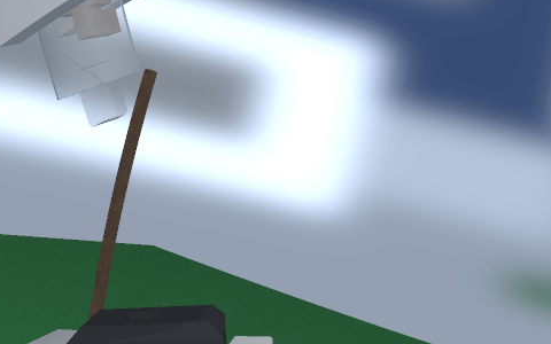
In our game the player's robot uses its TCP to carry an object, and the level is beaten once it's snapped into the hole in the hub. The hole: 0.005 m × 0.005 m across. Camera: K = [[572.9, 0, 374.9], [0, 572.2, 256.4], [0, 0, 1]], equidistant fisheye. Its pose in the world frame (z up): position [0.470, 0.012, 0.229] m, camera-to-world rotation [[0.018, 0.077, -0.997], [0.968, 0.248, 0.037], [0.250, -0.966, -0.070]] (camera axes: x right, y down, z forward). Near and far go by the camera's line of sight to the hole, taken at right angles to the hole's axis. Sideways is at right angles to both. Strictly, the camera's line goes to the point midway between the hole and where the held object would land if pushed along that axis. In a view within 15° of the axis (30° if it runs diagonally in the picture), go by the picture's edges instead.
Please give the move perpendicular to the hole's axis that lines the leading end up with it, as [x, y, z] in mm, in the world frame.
[-3.9, 2.2, 0.7]
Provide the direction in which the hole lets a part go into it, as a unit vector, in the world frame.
[-0.03, 0.27, -0.96]
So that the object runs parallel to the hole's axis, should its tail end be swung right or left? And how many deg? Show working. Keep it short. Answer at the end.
Leading end at [109, 120]
10 mm back along its center line: [90, 55]
If it were straight, that would be at [111, 54]
The difference has a component of 20.5 px left
At about 6.64 px/mm, that's 20.5 / 6.64 = 3.1 mm
Its tail end leans asin(3.1 / 10) = 18° that way, so its leading end points right
=> 18° right
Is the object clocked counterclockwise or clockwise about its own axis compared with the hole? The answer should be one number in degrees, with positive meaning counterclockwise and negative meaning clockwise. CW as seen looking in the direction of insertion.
-12
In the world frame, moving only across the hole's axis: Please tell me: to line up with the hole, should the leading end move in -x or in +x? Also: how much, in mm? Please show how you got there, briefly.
Move right ≈ 3.7 mm, along [-0.41, 0.88, 0.25]
Move away from the camera ≈ 2.6 mm, along [-0.91, -0.40, -0.09]
x: 3.7 × -0.41 + 2.6 × -0.91 = -3.9 mm
=> 3.9 mm -x
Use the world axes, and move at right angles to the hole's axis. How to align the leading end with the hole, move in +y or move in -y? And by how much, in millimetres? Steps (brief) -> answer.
Move right ≈ 3.7 mm, along [-0.41, 0.88, 0.25]
Move away from the camera ≈ 2.6 mm, along [-0.91, -0.40, -0.09]
y: 3.7 × 0.88 + 2.6 × -0.4 = 2.2 mm
=> 2.2 mm +y
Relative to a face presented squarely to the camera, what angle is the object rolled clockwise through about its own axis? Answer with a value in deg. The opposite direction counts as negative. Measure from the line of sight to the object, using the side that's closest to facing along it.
23
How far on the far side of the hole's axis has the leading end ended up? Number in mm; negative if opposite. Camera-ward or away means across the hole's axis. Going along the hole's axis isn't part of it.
-2.6
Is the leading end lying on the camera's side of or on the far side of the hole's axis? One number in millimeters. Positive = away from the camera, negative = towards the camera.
-2.6
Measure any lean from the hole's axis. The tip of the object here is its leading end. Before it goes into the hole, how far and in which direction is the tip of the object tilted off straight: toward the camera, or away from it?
13° away from the camera
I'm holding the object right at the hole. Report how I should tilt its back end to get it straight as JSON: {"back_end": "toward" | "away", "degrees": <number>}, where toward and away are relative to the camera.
{"back_end": "away", "degrees": 13}
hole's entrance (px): [141, 315]
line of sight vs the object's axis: 86°
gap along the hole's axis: 29.4 mm
